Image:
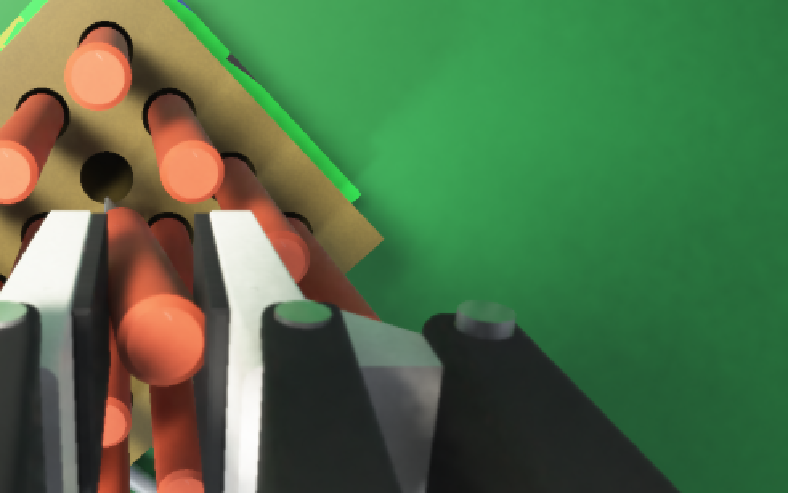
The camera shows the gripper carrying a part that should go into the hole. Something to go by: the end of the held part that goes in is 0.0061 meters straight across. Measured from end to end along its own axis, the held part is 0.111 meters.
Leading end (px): [107, 199]
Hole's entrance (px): [106, 177]
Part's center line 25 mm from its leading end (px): [113, 215]
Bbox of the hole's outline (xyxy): [80, 151, 133, 203]
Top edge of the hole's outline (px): [106, 151]
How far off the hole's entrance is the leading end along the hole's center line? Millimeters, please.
Can't tell exactly when looking along the axis: roughly 0 to 10 mm. A side view would settle it.
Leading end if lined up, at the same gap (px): [106, 179]
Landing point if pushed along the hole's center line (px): [107, 197]
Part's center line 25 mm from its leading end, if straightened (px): [105, 228]
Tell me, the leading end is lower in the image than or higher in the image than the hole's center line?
Lower
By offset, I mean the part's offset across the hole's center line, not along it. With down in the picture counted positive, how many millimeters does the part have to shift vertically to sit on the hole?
-5 mm
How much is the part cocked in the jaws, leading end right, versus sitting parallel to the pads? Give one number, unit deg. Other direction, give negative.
-6
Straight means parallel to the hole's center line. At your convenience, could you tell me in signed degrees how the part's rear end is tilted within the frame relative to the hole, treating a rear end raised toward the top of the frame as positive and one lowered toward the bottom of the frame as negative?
+6°
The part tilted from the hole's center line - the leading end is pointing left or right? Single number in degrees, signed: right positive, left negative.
-4
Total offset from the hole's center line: 5 mm
